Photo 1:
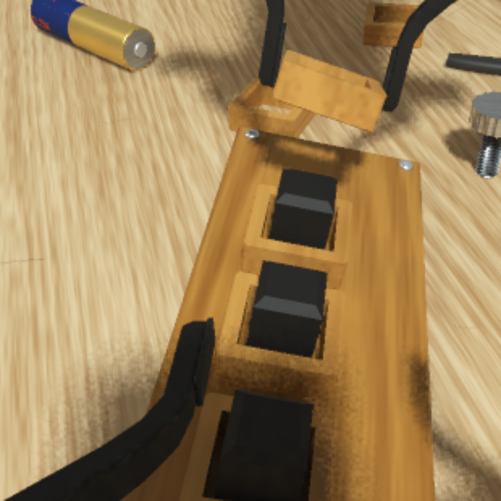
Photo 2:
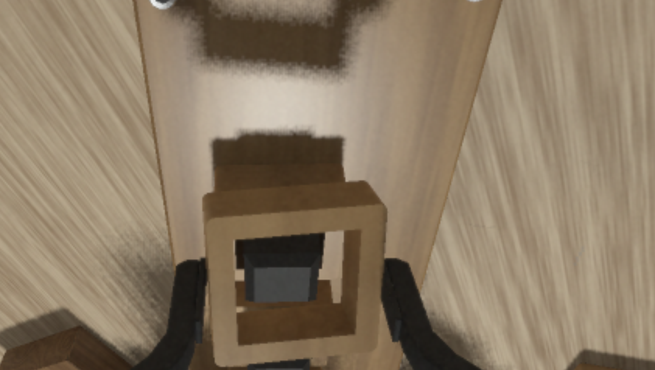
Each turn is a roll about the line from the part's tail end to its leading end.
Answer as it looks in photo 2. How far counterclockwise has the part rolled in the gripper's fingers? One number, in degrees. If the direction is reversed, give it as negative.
1
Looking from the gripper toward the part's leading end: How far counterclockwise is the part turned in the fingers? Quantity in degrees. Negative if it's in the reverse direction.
1
